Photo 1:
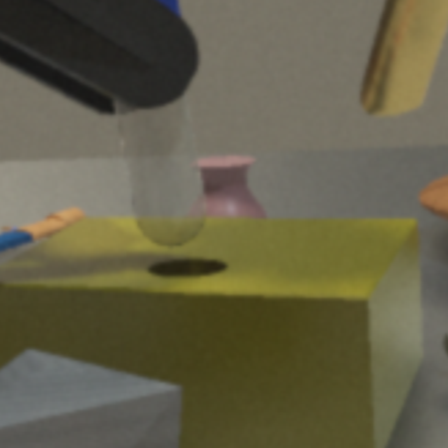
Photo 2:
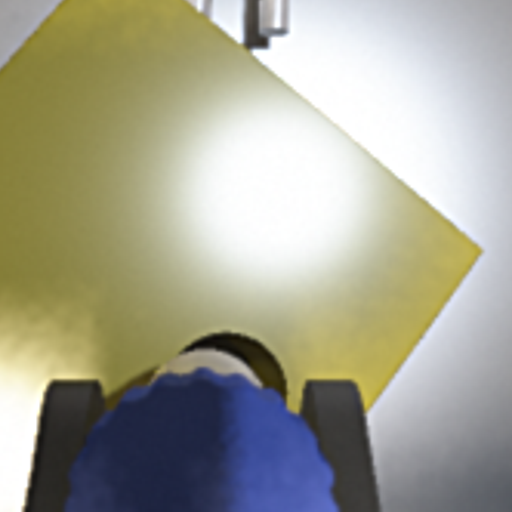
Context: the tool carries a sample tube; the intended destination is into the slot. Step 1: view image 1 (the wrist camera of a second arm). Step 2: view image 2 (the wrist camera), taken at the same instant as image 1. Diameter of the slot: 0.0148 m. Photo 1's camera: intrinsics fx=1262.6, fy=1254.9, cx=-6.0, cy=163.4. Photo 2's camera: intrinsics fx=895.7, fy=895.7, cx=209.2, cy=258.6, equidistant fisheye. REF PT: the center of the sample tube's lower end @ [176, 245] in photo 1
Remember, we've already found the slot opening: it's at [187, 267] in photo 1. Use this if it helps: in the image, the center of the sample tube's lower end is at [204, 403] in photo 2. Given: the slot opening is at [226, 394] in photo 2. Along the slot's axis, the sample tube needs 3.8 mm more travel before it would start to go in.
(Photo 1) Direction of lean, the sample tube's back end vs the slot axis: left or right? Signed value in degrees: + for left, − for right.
6
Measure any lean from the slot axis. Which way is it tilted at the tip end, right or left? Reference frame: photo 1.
right
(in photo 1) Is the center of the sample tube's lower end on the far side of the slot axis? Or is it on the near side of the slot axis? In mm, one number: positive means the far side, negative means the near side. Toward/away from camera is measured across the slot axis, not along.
2.7
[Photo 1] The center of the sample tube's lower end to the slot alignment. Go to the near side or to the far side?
Near side
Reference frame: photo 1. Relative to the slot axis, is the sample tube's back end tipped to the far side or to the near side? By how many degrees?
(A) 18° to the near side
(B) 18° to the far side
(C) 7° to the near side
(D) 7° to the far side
D
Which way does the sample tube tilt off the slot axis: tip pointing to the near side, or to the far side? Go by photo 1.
Near side
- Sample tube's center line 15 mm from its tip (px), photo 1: [162, 166]
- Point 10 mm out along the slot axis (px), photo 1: [184, 214]
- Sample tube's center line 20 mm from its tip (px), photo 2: [203, 434]
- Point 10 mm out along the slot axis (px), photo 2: [242, 400]
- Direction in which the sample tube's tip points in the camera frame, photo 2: [0.00, 0.02, 1.00]
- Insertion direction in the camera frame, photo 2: [-0.15, 0.08, 0.99]
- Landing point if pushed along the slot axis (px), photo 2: [200, 401]
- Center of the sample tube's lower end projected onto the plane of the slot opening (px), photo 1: [177, 265]
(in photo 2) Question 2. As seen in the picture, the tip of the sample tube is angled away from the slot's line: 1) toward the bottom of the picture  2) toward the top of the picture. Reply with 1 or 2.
2
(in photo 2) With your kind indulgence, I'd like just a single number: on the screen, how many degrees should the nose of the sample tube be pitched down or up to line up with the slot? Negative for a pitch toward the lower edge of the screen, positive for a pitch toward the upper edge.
-4°
